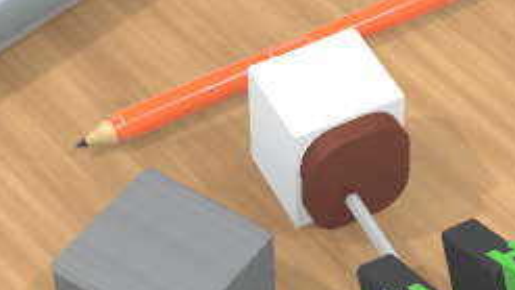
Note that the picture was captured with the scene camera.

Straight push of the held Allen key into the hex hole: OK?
Yes. It's lined up and straight, so guide it straight in.
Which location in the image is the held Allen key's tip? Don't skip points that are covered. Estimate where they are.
[351, 198]
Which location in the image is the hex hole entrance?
[347, 192]
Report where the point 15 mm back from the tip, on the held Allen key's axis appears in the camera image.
[382, 244]
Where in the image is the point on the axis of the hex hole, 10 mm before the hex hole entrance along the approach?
[367, 223]
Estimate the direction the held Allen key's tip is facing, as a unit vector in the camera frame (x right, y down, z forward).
[-0.49, -0.60, 0.63]
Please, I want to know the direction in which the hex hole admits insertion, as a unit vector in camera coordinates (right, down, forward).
[-0.49, -0.60, 0.63]
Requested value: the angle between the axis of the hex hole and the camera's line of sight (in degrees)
55 degrees
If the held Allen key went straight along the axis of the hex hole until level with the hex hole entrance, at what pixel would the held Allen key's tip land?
[347, 192]
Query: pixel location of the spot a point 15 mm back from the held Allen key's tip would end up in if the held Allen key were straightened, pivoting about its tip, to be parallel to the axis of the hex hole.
[382, 245]
